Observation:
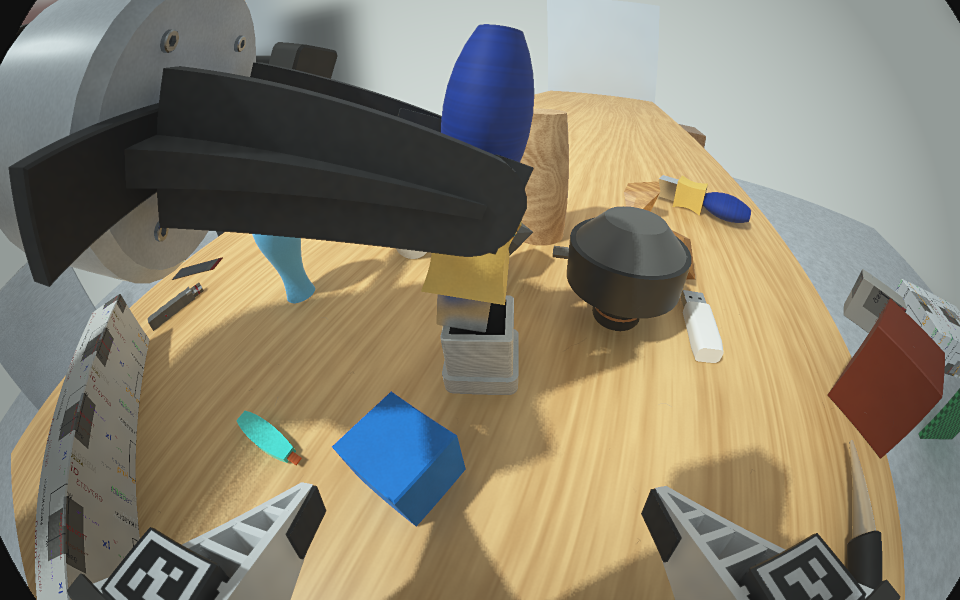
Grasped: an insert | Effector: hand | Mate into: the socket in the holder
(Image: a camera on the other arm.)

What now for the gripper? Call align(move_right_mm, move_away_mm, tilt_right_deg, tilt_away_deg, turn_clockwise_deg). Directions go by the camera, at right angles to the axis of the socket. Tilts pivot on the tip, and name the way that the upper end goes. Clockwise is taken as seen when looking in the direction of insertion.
align(4.8, -0.4, -9, 4, -2)
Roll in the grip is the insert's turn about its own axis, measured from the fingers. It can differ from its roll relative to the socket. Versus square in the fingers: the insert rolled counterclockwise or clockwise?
clockwise
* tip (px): (464, 312)
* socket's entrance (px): (479, 315)
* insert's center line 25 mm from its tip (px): (471, 251)
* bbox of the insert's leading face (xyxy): [437, 295, 488, 332]
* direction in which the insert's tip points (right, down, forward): [-0.13, 0.75, 0.65]
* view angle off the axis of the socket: 49°
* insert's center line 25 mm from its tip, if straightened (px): (457, 248)
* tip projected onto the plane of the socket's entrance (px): (464, 316)
